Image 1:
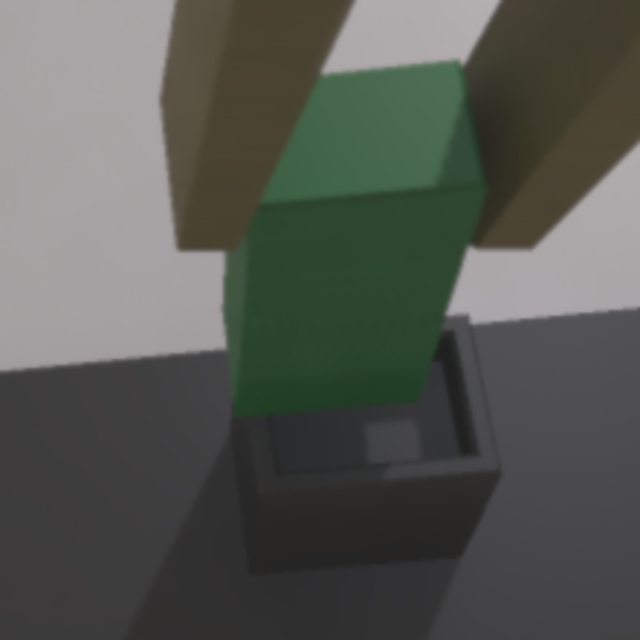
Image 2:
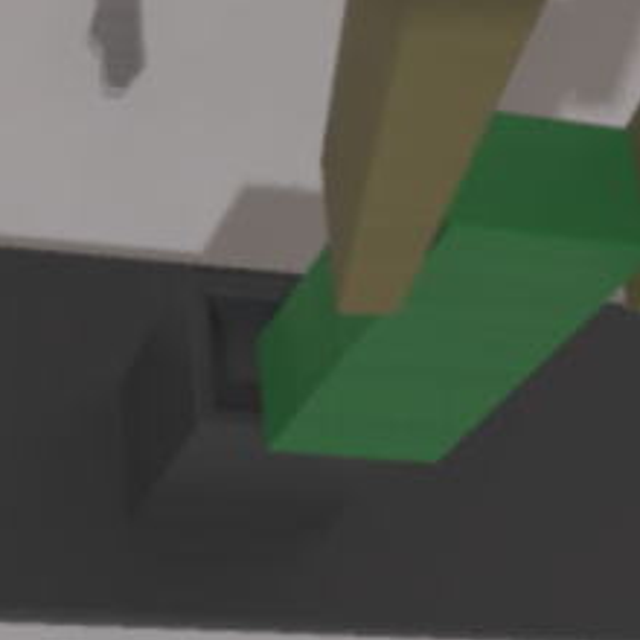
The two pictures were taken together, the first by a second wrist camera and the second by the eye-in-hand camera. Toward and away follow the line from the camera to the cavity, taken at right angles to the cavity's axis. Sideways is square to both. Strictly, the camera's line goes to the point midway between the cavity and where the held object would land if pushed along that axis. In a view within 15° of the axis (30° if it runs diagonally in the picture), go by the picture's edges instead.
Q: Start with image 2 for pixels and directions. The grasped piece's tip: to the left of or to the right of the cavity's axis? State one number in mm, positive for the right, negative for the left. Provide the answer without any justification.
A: 6.5
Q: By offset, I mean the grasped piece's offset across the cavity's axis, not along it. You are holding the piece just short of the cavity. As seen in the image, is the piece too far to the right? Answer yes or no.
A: Yes
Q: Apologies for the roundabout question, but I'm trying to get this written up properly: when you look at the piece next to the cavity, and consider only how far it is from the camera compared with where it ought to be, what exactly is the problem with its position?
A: It's too close to the camera
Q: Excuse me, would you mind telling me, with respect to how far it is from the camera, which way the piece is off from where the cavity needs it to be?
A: Too near the camera
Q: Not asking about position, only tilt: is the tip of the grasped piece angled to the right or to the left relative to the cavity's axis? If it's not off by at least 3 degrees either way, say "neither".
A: neither
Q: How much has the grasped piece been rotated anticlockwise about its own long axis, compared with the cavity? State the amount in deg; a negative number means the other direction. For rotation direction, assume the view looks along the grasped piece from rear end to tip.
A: -1
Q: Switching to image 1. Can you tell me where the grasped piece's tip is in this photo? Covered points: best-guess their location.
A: (317,357)
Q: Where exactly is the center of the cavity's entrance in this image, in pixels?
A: (365,401)
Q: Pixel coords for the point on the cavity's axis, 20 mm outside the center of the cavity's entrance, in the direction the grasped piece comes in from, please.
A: (388,312)
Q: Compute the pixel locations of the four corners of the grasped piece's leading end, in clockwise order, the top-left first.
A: (226,315), (394,300), (412,400), (239,414)
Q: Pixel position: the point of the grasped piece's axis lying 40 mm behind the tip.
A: (354,144)
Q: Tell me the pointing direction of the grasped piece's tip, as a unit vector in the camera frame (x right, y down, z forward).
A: [0.14, 0.42, 0.90]
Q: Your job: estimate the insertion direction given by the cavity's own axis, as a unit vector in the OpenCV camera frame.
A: [0.14, 0.42, 0.90]
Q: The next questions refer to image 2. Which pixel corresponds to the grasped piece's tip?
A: (344,403)
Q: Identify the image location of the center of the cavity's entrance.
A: (301,354)
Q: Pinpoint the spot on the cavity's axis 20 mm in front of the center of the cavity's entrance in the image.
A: (379,254)
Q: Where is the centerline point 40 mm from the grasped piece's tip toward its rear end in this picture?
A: (533,187)
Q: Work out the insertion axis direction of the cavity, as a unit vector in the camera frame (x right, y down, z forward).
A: [-0.24, 0.42, 0.88]
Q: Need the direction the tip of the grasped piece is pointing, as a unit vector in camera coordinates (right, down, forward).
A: [-0.24, 0.42, 0.88]
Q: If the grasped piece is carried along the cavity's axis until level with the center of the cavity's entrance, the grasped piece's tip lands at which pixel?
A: (343,404)
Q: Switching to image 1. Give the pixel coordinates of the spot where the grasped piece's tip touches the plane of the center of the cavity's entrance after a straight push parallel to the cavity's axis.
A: (317,357)
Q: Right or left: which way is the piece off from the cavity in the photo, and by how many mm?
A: Left, 5.6 mm
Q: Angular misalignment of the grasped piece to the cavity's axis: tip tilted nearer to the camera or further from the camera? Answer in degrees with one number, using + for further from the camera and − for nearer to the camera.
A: 0
